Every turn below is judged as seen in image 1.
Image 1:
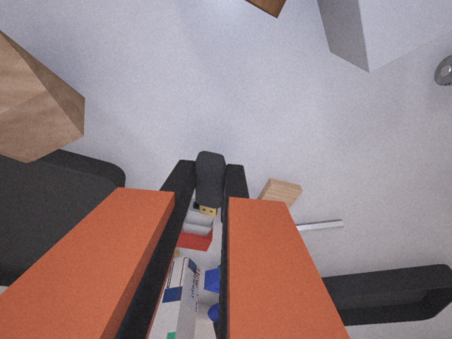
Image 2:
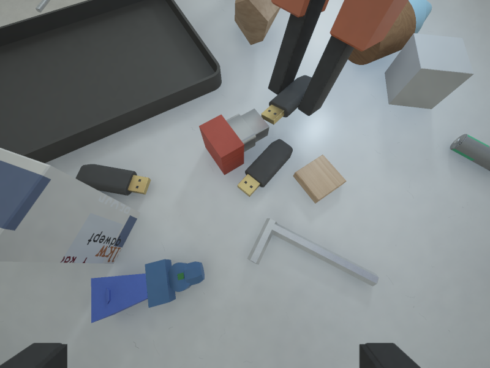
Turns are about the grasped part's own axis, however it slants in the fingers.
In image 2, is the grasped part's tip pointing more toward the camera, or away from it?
toward
